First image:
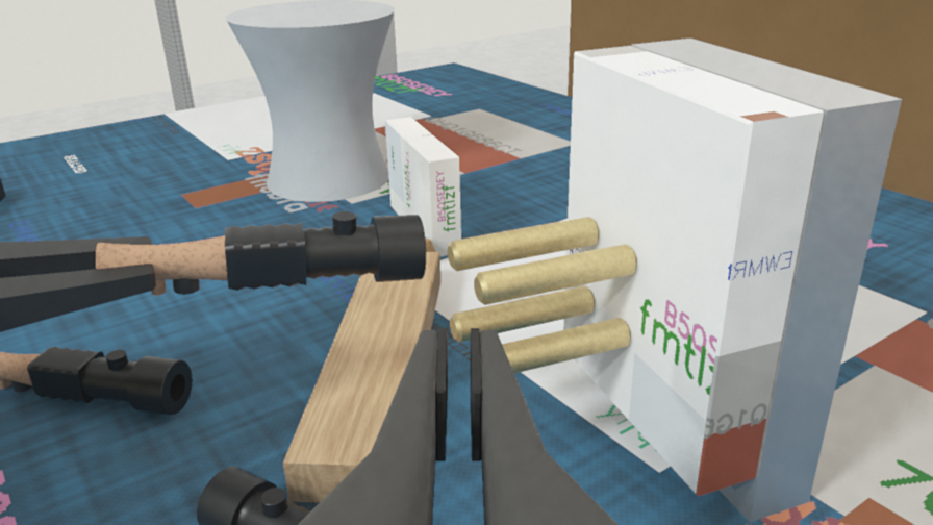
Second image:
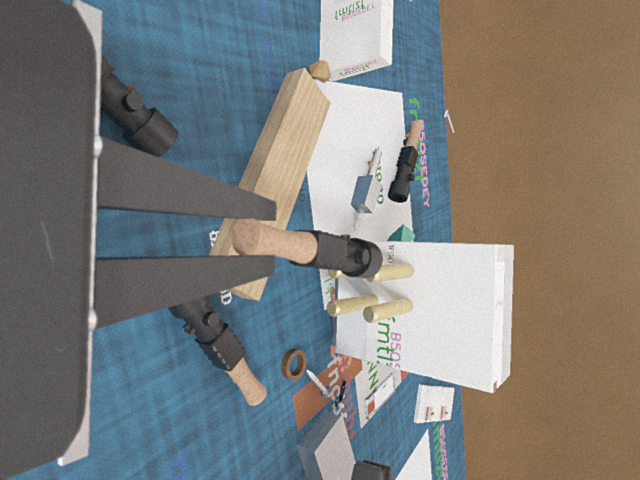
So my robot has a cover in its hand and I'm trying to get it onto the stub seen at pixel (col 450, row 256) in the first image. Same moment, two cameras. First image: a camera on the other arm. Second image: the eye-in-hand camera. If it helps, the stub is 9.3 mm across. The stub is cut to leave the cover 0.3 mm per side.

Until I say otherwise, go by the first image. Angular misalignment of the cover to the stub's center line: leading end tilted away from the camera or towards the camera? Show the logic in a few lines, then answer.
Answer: If it were straight, the cover would be seen about 75° from end-on
It's seen about 79° from end-on
Its rear end leans 79 - 75 = 4° away from the camera, so its leading end points towards the camera
Answer: Towards

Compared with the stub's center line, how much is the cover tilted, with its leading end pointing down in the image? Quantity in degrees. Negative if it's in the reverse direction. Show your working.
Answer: Leading end at [419, 246]
50 mm back along its center line: [250, 257]
If it were straight, that would be at [253, 276]
The difference has a component of 20.2 px up in the image
At about 3.48 px/mm, that's 20.2 / 3.48 = 5.8 mm
Its rear end leans asin(5.8 / 50) = 7° that way, so its leading end points down in the image
Answer: +7

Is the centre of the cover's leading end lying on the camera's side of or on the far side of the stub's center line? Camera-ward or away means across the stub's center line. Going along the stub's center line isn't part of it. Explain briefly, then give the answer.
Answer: The first image: leading end at [419, 246], stub at [450, 256]
The second image: leading end at [365, 259], stub at [370, 274]
Let g be the gap along the axis, d the offset away from the first image's camera, and s the offset downward in the first image
s ≈ -4.7 mm
In the first image it looks 8.8 mm out along the axis: 0.96 g + 0.29 d = 8.8
In the second image it looks -7.7 mm across the axis (down is positive): -0.95 d + 0.31 s = -7.7
Solving: g = 7.2 mm, d = 6.6 mm
Answer: Far side
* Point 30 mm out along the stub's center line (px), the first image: [353, 275]
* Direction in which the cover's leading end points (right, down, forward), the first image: [0.97, -0.06, 0.25]
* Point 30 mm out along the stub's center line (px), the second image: [338, 276]
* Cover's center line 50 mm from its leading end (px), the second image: [312, 249]
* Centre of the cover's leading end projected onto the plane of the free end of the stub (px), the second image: [372, 259]
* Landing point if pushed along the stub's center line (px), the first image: [442, 242]
